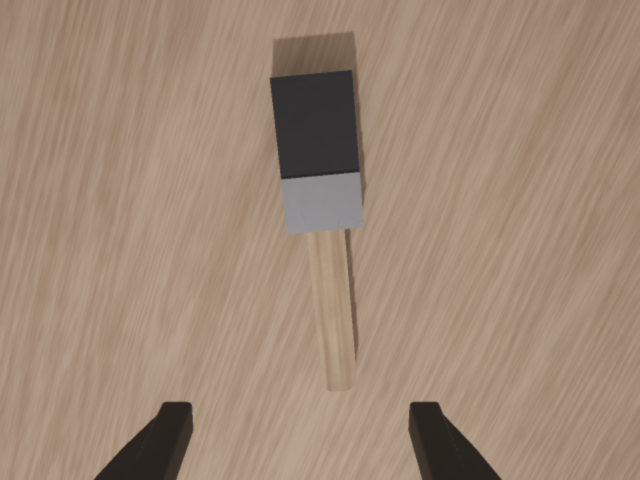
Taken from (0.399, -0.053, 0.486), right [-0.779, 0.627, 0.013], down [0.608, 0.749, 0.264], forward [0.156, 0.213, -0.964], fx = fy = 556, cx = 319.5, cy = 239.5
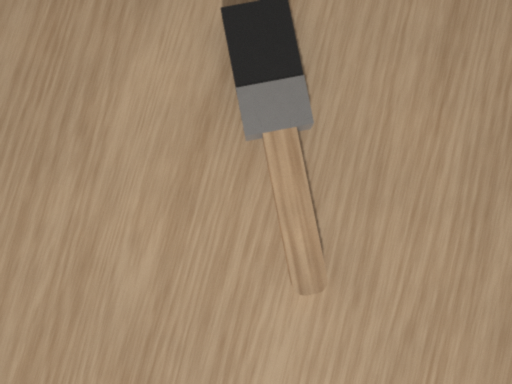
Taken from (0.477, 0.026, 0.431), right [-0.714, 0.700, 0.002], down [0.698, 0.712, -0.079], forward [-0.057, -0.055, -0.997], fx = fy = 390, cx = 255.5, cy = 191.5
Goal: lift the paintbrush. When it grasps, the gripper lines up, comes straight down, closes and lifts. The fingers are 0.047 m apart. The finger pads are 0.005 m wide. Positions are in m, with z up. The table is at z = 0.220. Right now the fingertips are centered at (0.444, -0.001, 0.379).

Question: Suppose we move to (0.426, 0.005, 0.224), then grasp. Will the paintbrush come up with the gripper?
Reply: No

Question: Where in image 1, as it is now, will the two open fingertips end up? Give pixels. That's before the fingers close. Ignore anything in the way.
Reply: (295, 221) and (392, 221)

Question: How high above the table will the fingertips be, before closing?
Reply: 0.004 m
